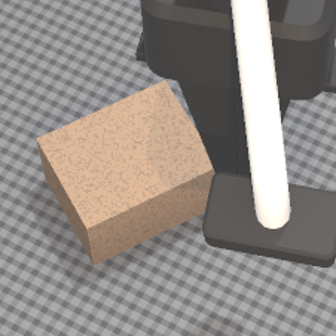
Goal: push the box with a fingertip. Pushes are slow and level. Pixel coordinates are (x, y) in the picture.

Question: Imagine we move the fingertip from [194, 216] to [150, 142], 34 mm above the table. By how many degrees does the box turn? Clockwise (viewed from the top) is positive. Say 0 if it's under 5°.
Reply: -37
